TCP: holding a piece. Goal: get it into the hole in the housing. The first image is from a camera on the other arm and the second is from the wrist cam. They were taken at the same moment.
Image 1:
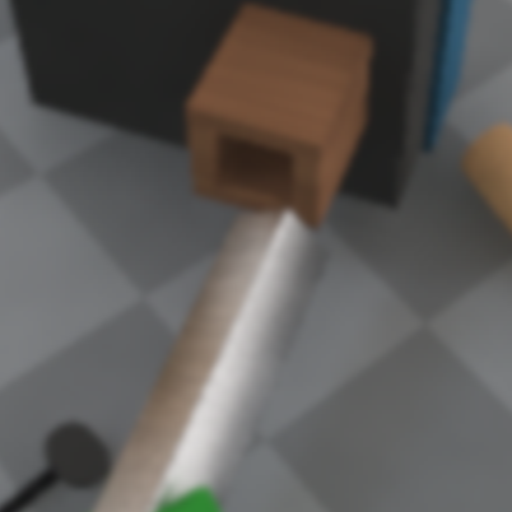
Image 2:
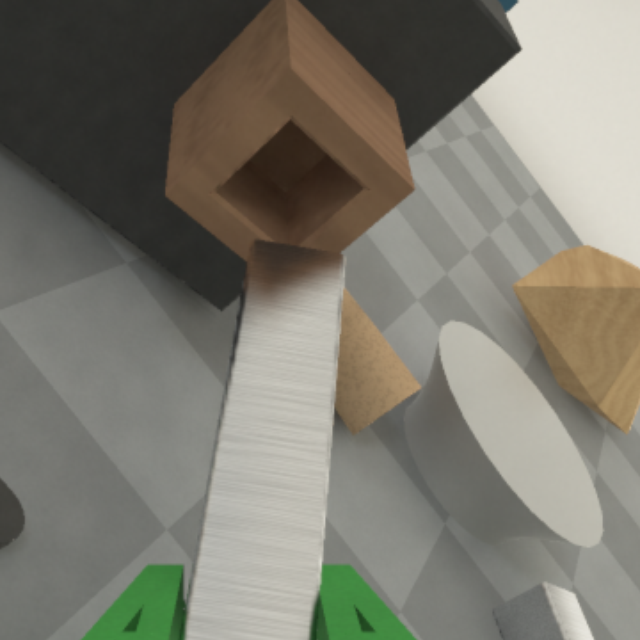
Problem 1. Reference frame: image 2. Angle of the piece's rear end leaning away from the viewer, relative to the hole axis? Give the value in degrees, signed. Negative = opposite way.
4
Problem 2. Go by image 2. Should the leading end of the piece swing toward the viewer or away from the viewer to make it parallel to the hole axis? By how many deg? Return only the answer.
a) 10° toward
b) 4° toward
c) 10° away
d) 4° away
d
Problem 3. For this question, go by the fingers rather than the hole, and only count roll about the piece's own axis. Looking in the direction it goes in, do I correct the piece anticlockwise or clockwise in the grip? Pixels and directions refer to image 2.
anticlockwise
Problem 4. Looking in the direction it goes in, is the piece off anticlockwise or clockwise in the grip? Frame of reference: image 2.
clockwise
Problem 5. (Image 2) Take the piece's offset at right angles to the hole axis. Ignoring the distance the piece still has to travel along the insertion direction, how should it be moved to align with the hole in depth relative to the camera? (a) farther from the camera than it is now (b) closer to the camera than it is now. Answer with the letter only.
b
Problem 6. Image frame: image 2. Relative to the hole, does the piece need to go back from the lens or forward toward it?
Forward toward the lens, 12 mm.
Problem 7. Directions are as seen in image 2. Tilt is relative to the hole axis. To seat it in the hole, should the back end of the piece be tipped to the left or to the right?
right
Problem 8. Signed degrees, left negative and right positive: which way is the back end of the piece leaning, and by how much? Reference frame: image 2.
-7°
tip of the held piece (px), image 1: (283, 234)
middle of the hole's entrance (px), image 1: (253, 171)
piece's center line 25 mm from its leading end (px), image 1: (233, 345)
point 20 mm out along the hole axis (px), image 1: (214, 249)
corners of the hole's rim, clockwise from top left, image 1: (214, 133), (292, 155), (292, 207), (217, 185)
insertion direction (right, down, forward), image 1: [0.31, -0.69, 0.65]
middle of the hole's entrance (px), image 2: (289, 192)
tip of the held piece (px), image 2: (291, 284)
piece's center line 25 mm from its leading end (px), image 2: (276, 396)
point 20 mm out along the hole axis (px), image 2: (294, 266)
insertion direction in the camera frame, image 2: [-0.01, -0.72, 0.69]
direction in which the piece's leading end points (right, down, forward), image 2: [0.11, -0.76, 0.63]
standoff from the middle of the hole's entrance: 7 mm
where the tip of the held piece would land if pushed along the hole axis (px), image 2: (289, 260)
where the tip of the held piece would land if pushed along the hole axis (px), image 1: (295, 209)
